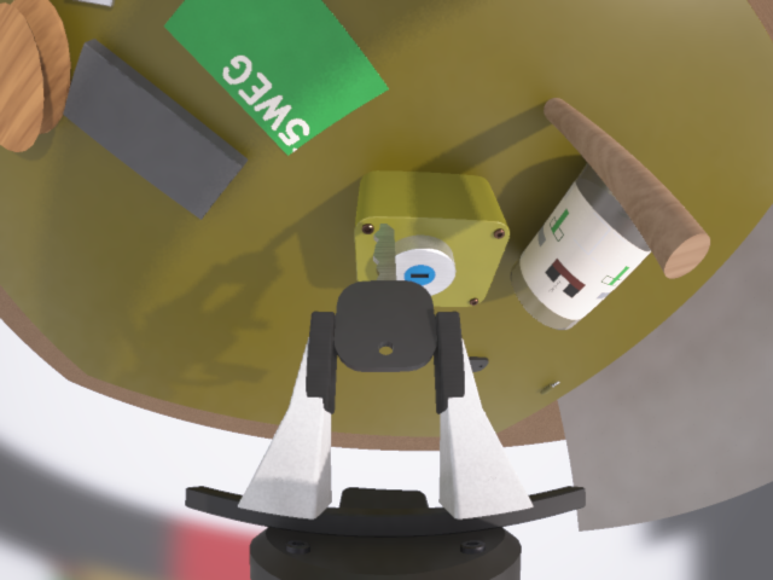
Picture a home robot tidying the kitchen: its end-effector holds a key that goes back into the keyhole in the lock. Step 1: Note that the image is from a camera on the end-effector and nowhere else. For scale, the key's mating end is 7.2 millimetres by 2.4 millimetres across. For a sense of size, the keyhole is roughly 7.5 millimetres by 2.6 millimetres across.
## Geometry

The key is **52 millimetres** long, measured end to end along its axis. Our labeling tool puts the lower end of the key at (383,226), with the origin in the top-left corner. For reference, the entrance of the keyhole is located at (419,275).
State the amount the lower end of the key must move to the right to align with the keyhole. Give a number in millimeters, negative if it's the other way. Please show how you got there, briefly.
Tip at (383,226), keyhole at (419,275)
Gap along the axis ≈ 0.2 mm
Pushed straight in, it lands at (383,225)
Its miss has a component of 33.6 px to the left
Scale that way ≈ 2.63 px/mm
Offset = 33.6 / 2.63 = 12.8 mm
Answer: 12.8
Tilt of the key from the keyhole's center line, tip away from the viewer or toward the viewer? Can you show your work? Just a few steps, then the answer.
Tip at (383,226)
50 mm back along its center line: (386,361)
If it were straight, that would be at (382,356)
The difference has a component of 5.5 px away from the viewer
At about 1.76 px/mm, that's 5.5 / 1.76 = 3.1 mm
Its tail end leans asin(3.1 / 50) = 4° that way, so its tip points toward the viewer
Answer: toward
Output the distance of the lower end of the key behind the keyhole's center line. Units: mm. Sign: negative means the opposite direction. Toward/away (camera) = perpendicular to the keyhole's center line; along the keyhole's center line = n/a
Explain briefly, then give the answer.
Tip at (383,226), keyhole at (419,275)
Gap along the axis ≈ 0.2 mm
Pushed straight in, it lands at (383,225)
Its miss has a component of 51.7 px toward the viewer
Scale that way ≈ 1.87 px/mm
Offset = 51.7 / 1.87 = 27.6 mm
Answer: -27.6
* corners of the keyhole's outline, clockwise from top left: (410,273), (429,273), (428,278), (410,277)
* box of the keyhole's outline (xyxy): [410, 273, 429, 278]
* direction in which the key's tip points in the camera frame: [-0.02, -0.80, 0.60]
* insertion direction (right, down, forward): [0.00, -0.76, 0.65]
